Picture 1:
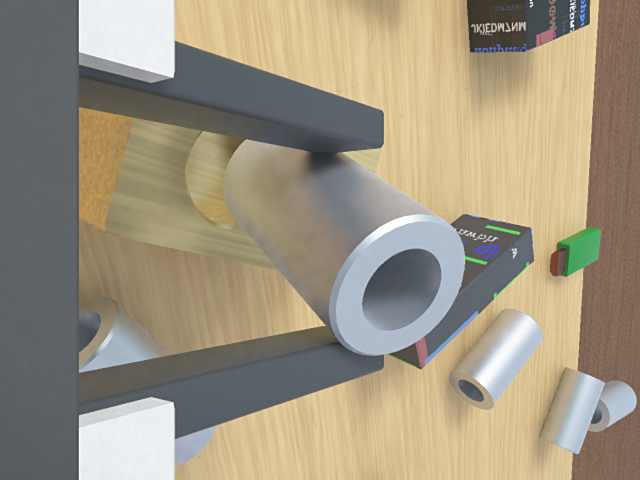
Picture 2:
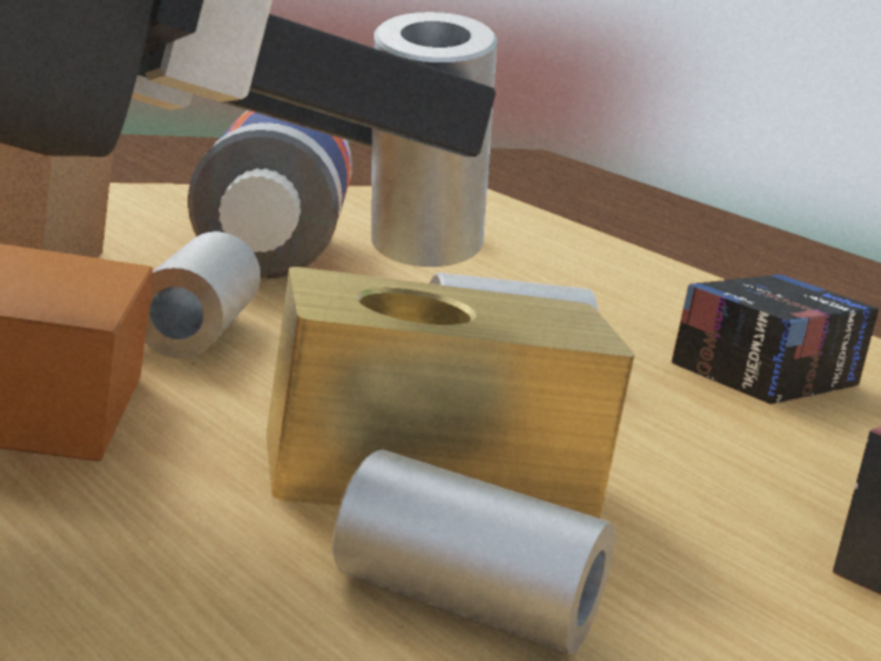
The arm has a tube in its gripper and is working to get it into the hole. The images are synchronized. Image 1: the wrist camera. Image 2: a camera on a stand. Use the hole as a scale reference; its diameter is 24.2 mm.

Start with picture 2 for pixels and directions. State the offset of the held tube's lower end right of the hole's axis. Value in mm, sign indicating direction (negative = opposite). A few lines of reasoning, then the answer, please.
Tip at (427, 238), hole at (416, 305)
Gap along the axis ≈ 15.0 mm
Pushed straight in, it lands at (415, 305)
Its miss has a component of 0.2 px left
Scale that way ≈ 4.67 px/mm
Offset = 0.2 / 4.67 = 0.0 mm
So: 0.0

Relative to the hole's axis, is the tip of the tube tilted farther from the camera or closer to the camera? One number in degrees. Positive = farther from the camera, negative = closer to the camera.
18
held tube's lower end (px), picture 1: (278, 180)
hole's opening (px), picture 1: (236, 171)
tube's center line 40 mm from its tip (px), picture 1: (382, 272)
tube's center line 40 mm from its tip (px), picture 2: (434, 61)
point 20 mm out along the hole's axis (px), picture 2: (431, 215)
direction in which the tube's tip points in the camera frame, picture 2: [-0.05, 0.83, 0.55]
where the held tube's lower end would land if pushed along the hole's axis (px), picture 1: (236, 171)

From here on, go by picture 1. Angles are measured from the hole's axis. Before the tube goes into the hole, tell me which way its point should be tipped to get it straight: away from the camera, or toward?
Toward

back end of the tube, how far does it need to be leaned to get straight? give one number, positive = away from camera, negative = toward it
+11°
